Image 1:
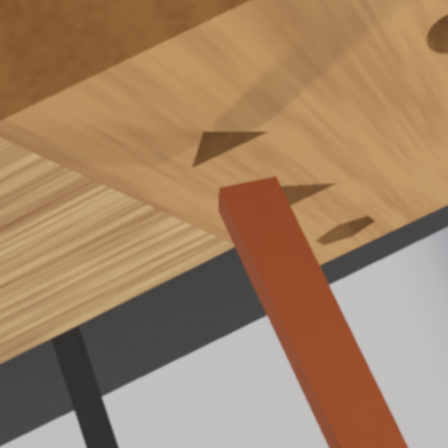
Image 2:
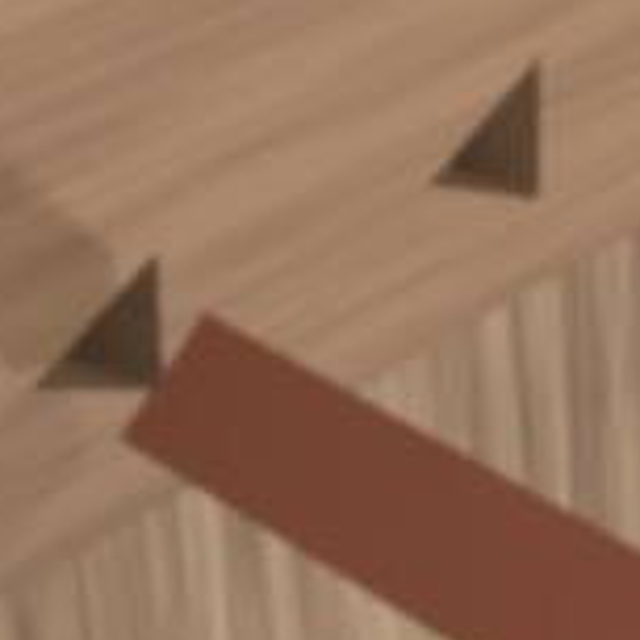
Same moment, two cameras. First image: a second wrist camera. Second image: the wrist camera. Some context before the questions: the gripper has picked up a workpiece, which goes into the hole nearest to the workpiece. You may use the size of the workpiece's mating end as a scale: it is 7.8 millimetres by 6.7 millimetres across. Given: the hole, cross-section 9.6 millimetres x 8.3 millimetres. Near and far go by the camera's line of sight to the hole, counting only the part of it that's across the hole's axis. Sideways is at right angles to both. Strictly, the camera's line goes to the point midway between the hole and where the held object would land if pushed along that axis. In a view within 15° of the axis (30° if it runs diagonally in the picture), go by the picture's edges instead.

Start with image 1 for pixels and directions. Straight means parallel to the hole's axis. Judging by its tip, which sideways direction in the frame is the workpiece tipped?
Left
